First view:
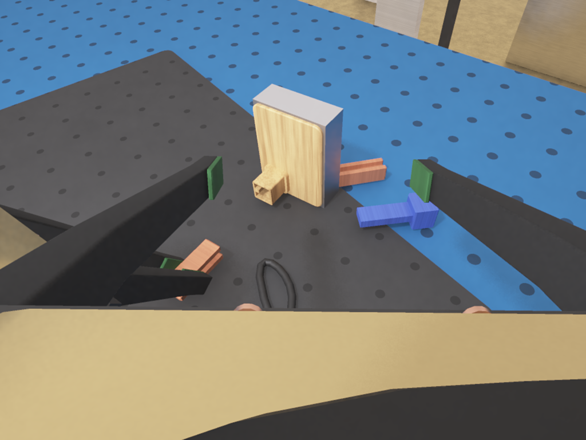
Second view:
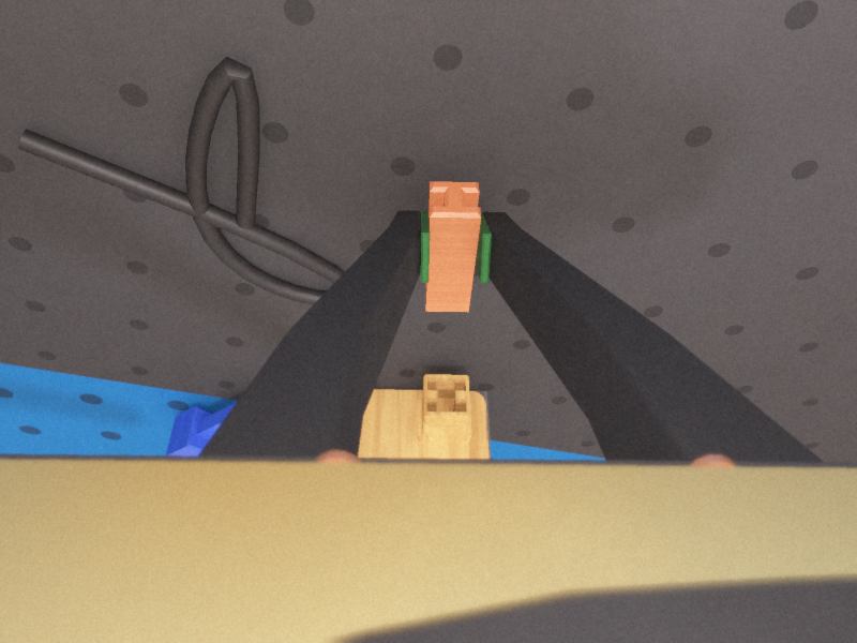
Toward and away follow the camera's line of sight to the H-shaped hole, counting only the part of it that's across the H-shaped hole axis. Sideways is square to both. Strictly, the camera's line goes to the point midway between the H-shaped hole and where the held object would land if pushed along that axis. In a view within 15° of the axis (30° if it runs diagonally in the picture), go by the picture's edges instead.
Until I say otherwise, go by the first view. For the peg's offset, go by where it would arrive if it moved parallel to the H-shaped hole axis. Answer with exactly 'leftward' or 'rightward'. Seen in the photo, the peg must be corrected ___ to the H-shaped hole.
leftward
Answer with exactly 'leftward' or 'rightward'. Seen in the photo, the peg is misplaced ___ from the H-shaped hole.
rightward
